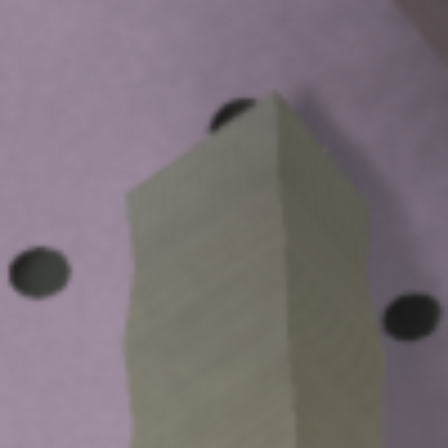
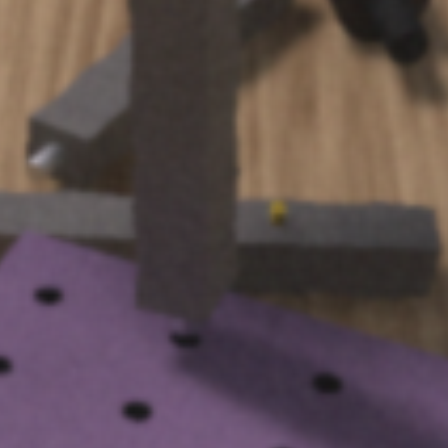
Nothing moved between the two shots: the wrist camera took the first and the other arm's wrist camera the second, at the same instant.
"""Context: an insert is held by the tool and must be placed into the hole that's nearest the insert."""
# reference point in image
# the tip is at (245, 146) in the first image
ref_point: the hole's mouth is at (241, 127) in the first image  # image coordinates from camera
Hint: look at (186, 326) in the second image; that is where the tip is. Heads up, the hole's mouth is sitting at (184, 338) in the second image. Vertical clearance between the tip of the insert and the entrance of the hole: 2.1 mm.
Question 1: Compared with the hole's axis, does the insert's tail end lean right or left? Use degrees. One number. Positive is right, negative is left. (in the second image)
-7
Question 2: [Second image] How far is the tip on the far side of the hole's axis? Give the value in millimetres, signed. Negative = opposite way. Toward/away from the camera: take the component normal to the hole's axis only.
0.0
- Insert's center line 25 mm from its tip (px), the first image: (255, 377)
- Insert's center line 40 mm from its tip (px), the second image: (185, 71)
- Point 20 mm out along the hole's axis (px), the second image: (203, 219)
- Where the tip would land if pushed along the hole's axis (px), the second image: (184, 338)
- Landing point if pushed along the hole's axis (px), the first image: (241, 127)
